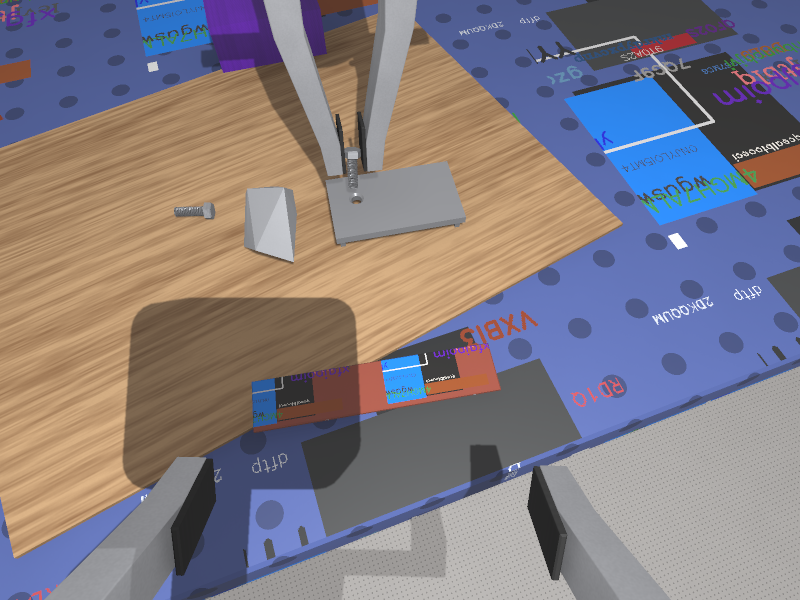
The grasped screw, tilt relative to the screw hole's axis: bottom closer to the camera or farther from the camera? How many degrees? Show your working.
If it were straight, the grasped screw would be seen about 43° from end-on
It's seen about 70° from end-on
Its tail end leans 70 - 43 = 27° farther from the camera, so its bottom points closer to the camera
Answer: 27° closer
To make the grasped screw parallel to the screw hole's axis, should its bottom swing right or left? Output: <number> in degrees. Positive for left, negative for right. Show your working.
Bottom at (353, 187)
20 mm back along its center line: (351, 153)
If it were straight, that would be at (349, 162)
The difference has a component of 3.3 px right
At about 1.81 px/mm, that's 3.3 / 1.81 = 1.8 mm
Its tail end leans asin(1.8 / 20) = 5° that way, so its bottom points left
Answer: -5
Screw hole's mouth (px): (356, 198)
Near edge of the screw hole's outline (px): (356, 202)
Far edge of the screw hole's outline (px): (355, 194)
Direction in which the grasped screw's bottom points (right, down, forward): [-0.02, 0.85, 0.52]
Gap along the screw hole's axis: 10.1 mm
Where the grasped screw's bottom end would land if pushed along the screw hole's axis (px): (354, 199)
